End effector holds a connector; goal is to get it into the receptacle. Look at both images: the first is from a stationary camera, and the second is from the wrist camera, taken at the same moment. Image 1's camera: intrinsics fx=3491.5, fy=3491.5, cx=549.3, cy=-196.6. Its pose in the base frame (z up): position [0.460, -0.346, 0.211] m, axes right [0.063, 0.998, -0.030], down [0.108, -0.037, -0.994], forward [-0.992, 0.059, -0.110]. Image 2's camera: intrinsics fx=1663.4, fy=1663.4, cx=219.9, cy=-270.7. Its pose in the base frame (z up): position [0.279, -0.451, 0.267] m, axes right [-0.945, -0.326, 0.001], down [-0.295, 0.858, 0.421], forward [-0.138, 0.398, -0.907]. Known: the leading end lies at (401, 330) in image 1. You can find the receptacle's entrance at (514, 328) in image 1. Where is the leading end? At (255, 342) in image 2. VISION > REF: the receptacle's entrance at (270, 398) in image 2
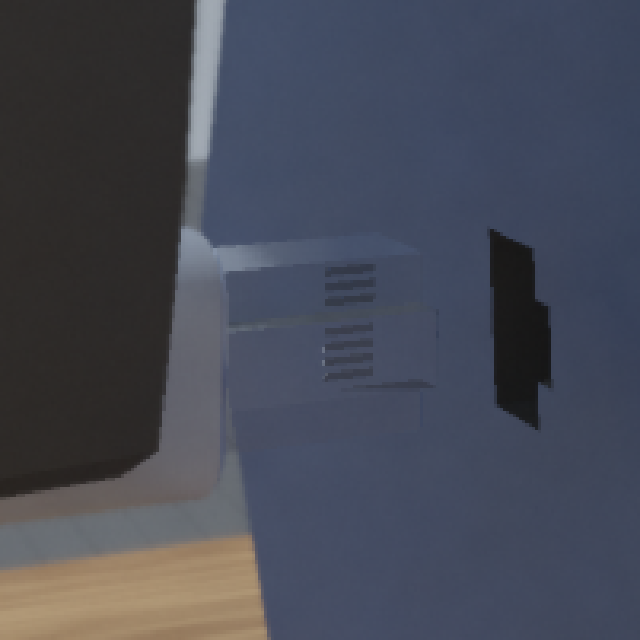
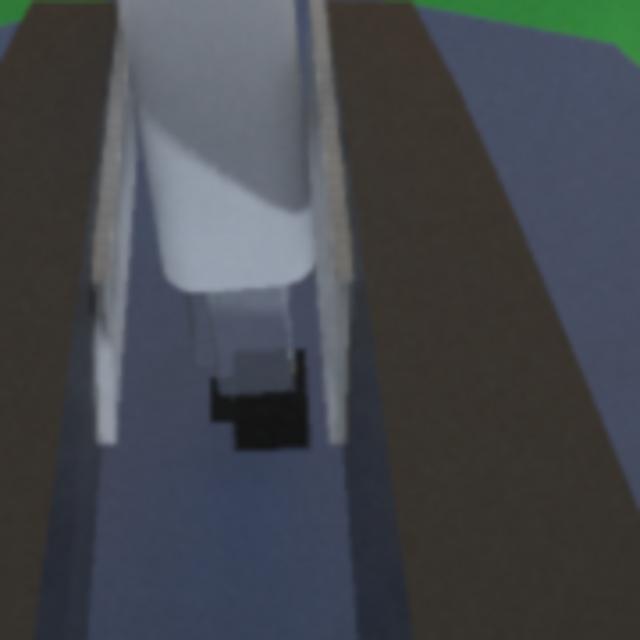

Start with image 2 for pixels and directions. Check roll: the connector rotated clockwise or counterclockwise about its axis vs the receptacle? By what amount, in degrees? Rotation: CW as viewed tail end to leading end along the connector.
0°
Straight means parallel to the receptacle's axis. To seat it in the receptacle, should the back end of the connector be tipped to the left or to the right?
right
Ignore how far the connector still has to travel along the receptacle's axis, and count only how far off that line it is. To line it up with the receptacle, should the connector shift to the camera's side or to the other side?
the other side
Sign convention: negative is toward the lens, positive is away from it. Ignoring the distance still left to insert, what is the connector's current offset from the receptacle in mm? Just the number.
-1
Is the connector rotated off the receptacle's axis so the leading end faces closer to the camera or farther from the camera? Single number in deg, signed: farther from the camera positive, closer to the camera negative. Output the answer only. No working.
3
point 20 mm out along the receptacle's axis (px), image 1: (228, 370)
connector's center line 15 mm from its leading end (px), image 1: (187, 353)
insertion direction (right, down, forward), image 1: [0.91, -0.07, 0.41]
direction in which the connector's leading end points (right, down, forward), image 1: [0.88, -0.03, 0.48]
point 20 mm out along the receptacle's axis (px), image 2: (264, 233)
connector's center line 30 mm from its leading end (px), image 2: (221, 87)
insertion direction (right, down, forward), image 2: [0.04, 0.91, 0.42]
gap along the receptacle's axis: 8 mm
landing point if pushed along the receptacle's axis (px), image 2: (258, 410)
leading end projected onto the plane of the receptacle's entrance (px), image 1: (520, 312)
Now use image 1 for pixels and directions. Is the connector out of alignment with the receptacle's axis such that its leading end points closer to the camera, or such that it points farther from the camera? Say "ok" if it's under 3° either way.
farther
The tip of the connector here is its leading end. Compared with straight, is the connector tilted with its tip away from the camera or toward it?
It's tilted with its tip away from the camera.
